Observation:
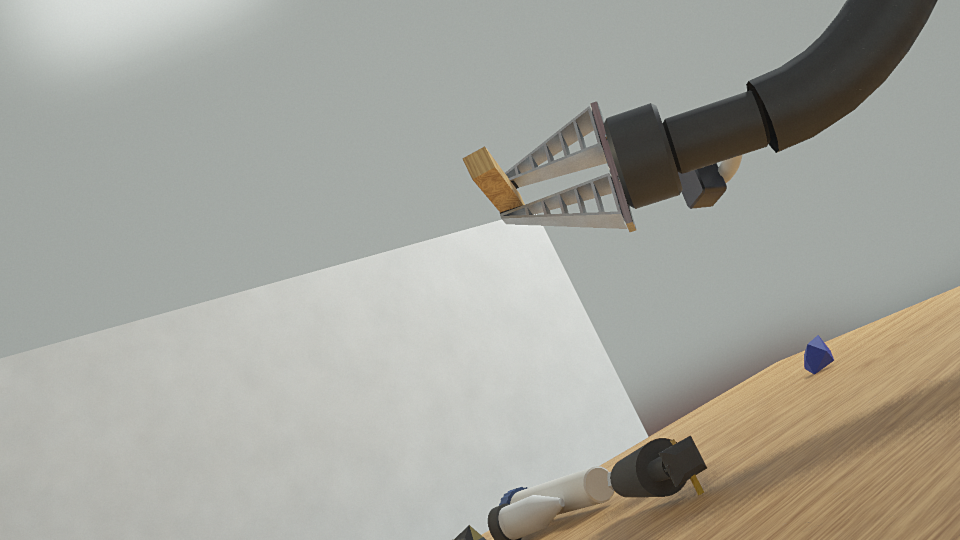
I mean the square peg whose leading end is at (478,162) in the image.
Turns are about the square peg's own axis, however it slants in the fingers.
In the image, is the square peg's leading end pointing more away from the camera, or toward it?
toward
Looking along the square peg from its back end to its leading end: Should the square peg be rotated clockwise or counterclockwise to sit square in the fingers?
counterclockwise
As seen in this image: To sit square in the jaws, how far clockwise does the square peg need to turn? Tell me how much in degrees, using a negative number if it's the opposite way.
10.9
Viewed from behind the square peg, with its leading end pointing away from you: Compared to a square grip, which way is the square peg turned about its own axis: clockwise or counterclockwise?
clockwise
